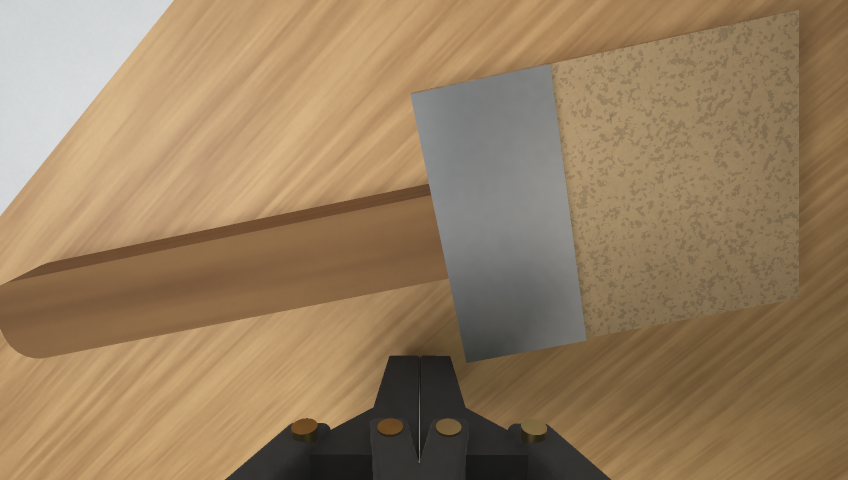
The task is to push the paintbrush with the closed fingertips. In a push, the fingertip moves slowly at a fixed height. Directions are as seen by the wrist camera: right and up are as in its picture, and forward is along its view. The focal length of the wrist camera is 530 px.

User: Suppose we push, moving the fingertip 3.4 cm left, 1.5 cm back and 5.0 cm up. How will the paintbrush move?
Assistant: It slides, and turns clockwise by about 25° (seen from above).
